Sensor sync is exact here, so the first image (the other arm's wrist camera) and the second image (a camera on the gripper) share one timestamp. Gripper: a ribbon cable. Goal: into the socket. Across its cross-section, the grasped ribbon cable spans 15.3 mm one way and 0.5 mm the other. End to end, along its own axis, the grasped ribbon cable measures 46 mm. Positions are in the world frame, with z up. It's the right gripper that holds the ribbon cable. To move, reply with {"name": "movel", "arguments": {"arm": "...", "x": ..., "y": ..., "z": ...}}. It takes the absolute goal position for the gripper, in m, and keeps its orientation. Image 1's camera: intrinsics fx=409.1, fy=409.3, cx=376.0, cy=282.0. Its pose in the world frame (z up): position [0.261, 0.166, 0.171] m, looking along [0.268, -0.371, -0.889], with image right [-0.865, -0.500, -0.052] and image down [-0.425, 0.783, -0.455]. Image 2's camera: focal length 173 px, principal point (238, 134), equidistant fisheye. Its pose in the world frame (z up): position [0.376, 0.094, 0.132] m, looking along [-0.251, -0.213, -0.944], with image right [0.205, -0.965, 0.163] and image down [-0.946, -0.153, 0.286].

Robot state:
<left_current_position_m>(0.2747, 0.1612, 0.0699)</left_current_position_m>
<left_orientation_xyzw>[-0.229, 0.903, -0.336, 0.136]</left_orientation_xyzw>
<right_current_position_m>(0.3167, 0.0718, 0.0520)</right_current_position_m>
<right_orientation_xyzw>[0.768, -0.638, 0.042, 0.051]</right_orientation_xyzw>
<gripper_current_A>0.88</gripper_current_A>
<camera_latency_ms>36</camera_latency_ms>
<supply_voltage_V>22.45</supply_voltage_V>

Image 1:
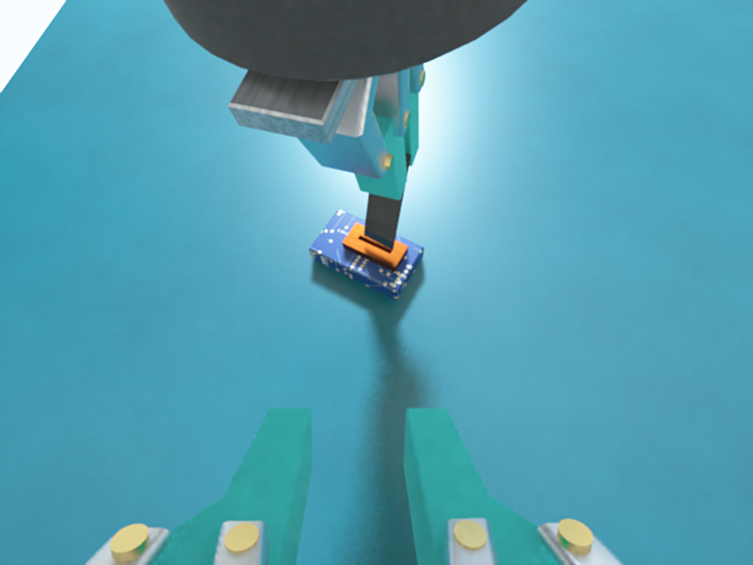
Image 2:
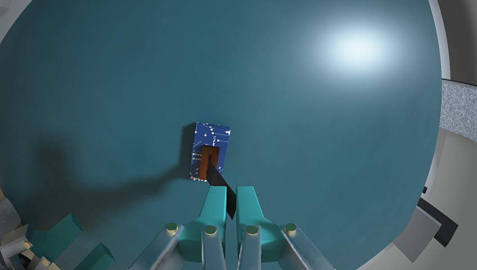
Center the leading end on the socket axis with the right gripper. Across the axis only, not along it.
{"name": "movel", "arguments": {"arm": "right", "x": 0.3188, "y": 0.0715, "z": 0.0520}}
